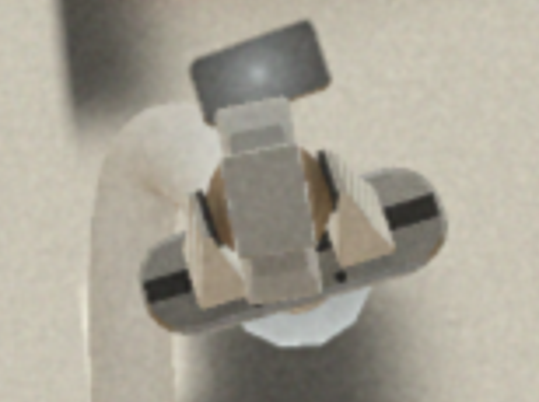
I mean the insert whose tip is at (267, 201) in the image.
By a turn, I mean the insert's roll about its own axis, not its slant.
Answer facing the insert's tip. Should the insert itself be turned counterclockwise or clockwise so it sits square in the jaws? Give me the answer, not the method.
counterclockwise
